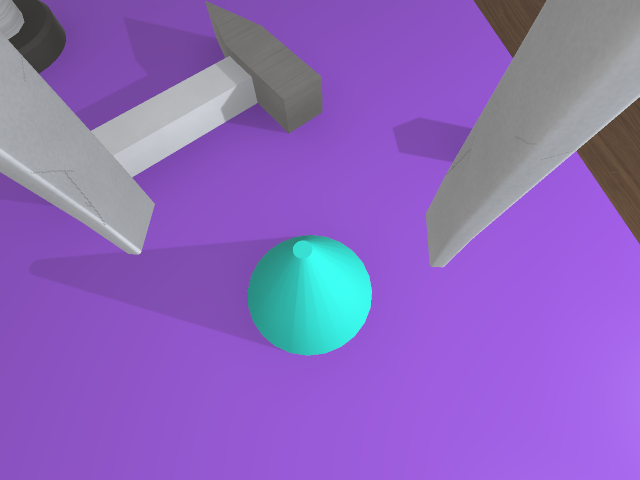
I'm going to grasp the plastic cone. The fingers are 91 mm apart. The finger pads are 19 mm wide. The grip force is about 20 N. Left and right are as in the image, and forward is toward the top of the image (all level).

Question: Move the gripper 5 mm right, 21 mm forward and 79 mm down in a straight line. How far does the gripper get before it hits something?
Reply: All the way
